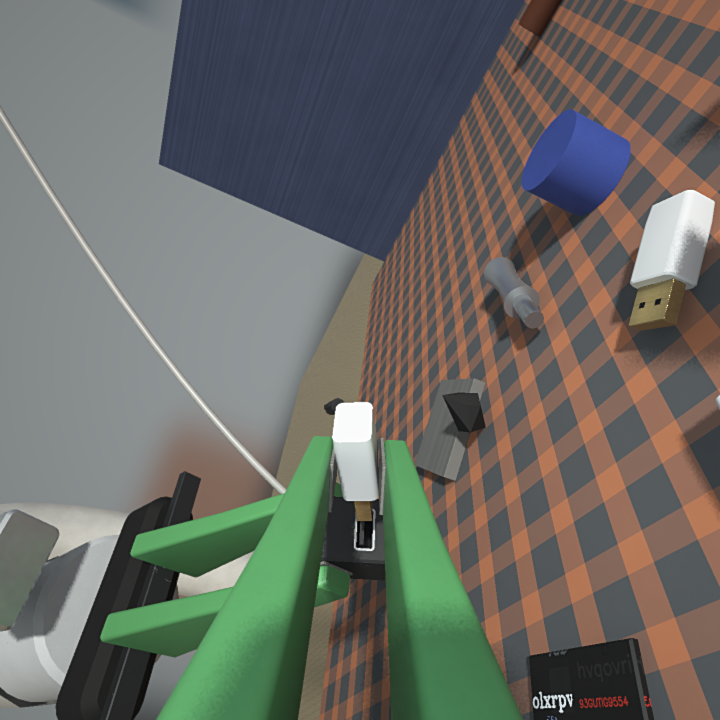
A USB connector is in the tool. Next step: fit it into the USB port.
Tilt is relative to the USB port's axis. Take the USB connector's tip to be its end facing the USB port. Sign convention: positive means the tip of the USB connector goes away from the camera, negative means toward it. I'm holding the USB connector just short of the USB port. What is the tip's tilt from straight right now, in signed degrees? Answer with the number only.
-8

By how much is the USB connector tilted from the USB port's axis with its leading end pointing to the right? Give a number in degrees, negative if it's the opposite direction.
8

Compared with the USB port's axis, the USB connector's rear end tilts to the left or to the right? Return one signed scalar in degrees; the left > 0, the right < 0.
8

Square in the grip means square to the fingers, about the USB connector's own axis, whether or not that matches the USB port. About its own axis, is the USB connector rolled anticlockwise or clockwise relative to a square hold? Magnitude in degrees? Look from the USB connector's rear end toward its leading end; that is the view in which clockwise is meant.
clockwise, 1 deg

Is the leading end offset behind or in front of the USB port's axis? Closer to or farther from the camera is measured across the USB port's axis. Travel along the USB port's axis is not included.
behind

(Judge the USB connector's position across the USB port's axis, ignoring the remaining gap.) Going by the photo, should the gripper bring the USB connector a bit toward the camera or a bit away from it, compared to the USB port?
A bit toward the camera, 4 mm.

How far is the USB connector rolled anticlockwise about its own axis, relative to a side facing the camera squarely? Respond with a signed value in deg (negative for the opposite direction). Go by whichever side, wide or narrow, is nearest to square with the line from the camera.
-10
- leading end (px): (365, 504)
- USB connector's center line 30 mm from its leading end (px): (355, 440)
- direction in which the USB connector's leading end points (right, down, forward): [0.09, 0.77, 0.63]
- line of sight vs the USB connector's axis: 34 deg
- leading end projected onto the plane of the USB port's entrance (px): (364, 517)
